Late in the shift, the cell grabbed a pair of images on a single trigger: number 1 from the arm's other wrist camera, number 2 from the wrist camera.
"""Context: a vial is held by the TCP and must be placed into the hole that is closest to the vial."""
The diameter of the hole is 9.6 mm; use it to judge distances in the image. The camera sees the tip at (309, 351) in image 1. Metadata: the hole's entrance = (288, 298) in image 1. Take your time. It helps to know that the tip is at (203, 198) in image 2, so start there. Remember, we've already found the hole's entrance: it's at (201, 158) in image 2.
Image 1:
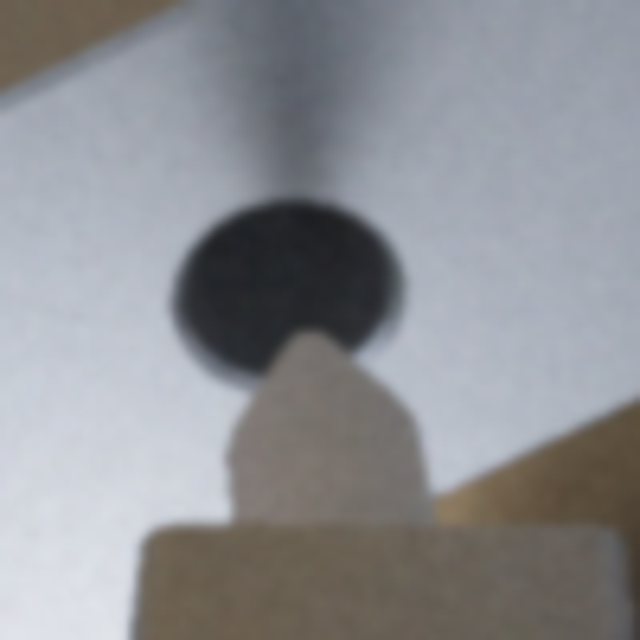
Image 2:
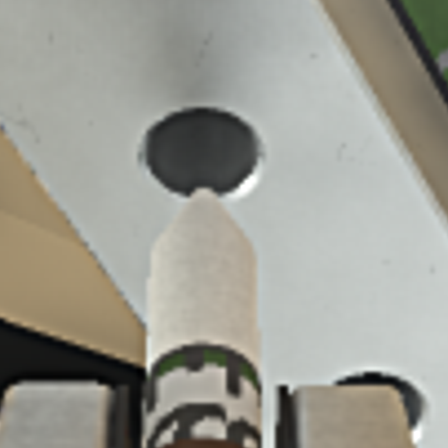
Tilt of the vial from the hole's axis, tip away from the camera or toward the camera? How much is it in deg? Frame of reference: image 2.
0°

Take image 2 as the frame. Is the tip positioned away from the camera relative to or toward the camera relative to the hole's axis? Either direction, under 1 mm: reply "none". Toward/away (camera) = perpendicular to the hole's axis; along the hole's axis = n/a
none

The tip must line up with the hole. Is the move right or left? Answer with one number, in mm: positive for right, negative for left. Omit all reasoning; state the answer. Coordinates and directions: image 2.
-0.2
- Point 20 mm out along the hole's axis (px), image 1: (327, 580)
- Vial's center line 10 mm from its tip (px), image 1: (329, 489)
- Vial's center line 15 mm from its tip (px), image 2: (203, 328)
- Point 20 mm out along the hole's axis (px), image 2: (200, 328)
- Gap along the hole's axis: 4.4 mm
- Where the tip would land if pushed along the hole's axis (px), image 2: (203, 163)
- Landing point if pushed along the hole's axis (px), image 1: (301, 294)
